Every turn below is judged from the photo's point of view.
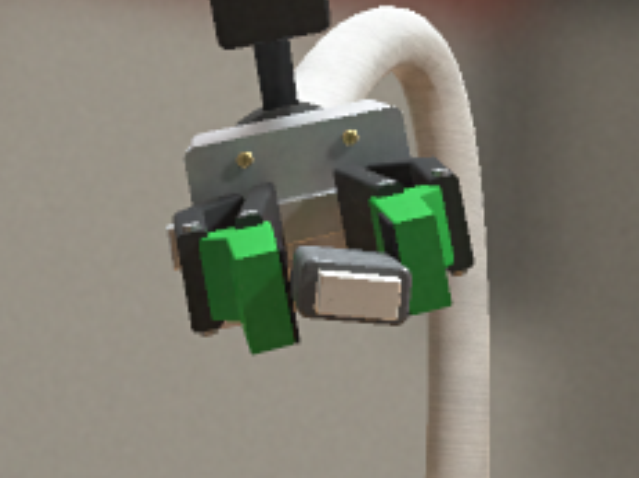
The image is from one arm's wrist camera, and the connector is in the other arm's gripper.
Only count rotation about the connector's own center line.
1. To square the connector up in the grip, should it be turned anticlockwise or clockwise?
anticlockwise
